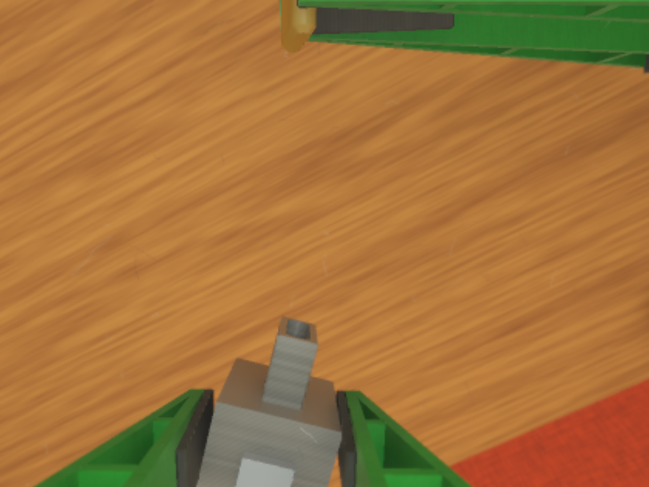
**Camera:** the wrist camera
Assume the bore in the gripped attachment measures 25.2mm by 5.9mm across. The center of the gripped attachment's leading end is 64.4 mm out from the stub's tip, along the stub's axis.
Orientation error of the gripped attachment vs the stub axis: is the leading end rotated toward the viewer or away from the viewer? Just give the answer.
away
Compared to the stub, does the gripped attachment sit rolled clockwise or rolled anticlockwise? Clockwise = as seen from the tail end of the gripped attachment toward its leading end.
anticlockwise
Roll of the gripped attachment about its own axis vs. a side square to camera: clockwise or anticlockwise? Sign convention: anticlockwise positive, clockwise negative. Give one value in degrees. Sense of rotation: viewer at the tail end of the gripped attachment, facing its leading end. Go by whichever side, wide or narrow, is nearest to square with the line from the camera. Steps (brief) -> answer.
Across its leading end, its midline runs from x=279, y=324 to x=317, y=333
Square to the camera, that would run from x=279, y=323 to x=317, y=333
So it's rolled about 2° clockwise
So: -2
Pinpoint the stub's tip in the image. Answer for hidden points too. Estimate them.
x=297, y=43
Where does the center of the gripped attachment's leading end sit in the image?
x=298, y=328
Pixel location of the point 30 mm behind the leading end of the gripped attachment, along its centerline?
x=269, y=440
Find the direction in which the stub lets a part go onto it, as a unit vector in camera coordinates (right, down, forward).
[0.00, -0.95, -0.30]
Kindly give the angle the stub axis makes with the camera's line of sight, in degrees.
80°
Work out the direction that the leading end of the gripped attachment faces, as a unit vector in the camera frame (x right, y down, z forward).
[0.24, -0.94, -0.25]
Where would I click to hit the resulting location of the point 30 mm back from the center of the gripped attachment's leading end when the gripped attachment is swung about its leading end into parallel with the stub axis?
x=297, y=441
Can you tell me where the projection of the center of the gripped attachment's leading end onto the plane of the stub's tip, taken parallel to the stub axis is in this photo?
x=301, y=39
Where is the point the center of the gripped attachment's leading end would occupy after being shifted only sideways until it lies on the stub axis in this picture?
x=295, y=325
